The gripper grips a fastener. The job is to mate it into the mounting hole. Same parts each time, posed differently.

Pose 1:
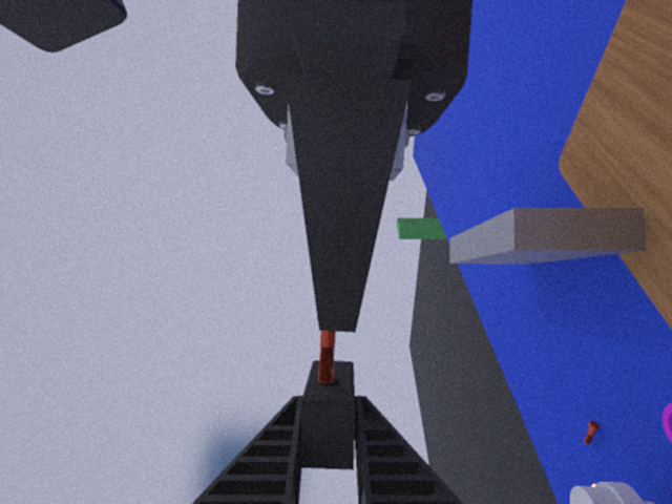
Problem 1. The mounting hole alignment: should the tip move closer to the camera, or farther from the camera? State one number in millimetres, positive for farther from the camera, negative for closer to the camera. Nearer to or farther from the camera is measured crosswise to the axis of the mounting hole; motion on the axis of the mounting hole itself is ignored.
0
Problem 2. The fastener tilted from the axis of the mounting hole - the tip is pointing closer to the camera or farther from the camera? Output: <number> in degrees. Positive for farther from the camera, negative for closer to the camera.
-3.8

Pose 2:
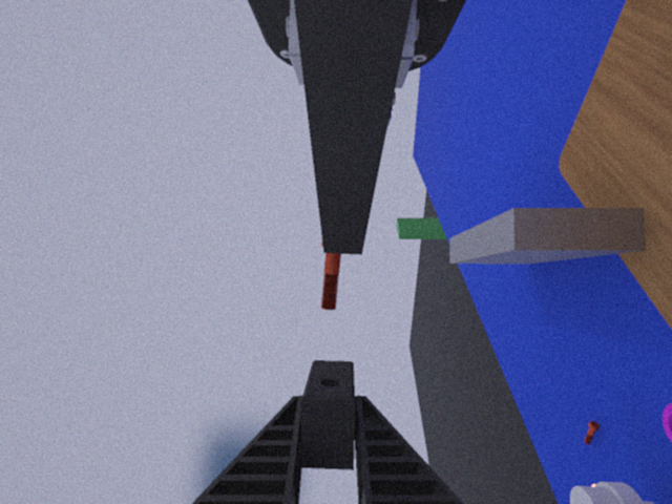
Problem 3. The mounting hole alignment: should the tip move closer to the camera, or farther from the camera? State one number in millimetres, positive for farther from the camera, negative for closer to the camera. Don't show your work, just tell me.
1
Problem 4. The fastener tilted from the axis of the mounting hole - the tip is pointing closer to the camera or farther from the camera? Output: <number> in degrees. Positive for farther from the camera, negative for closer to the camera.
6.0

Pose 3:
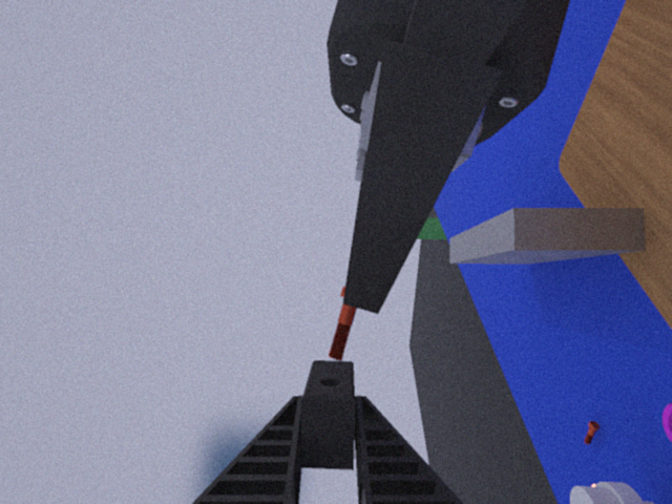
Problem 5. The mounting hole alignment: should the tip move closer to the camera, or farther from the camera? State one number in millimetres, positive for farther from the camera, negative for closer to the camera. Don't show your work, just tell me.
0
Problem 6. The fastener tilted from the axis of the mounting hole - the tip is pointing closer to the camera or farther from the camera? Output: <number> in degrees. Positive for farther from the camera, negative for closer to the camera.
-3.3

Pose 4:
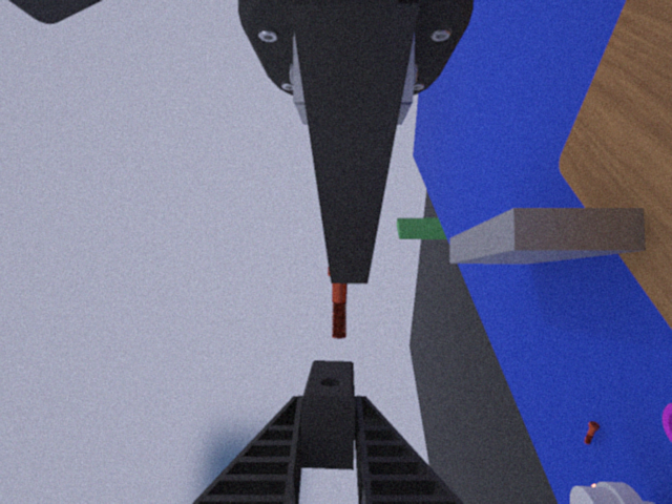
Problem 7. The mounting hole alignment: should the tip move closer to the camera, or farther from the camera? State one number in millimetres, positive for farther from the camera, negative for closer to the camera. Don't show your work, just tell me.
0
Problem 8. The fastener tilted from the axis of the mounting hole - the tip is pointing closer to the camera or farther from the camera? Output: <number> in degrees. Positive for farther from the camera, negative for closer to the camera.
-2.0

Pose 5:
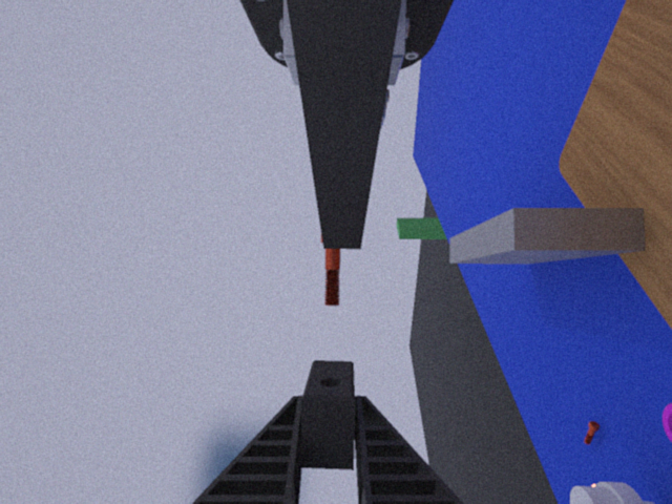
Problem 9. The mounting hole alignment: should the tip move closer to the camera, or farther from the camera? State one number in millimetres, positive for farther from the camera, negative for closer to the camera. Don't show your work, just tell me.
0
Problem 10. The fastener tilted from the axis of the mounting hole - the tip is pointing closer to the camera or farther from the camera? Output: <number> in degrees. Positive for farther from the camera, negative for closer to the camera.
0.0

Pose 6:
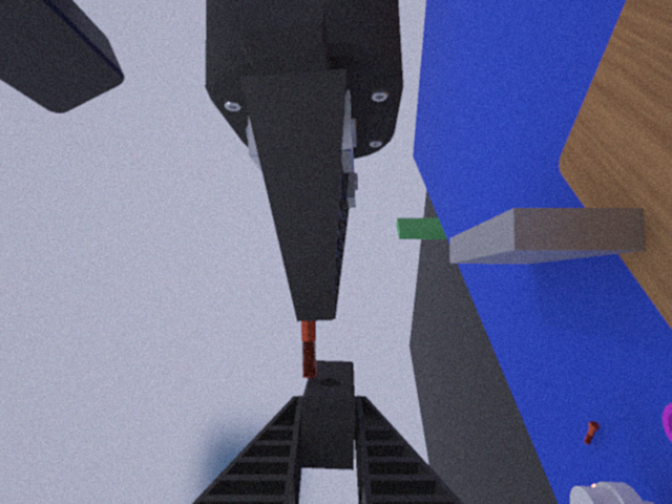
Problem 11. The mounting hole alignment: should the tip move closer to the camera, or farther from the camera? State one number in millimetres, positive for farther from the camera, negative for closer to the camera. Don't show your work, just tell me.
-1
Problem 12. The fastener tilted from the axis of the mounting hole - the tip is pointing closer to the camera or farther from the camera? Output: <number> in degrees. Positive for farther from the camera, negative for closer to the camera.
-10.5

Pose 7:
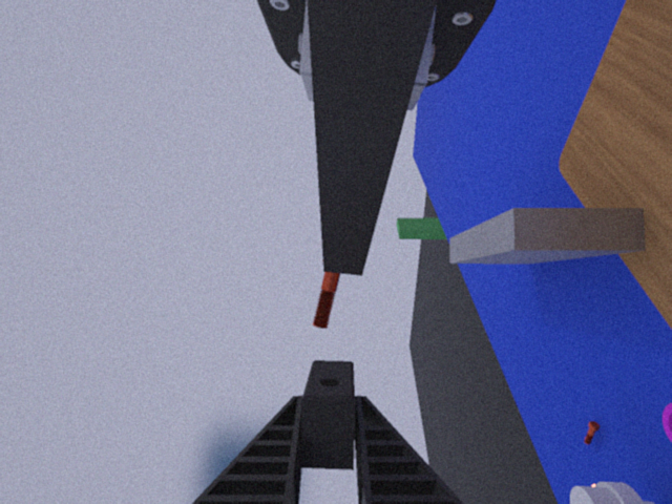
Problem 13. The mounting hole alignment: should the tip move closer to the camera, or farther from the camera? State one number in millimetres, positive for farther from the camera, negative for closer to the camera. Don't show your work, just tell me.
5
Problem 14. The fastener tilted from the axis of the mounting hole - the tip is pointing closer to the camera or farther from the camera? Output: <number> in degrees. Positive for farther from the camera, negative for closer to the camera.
-0.5
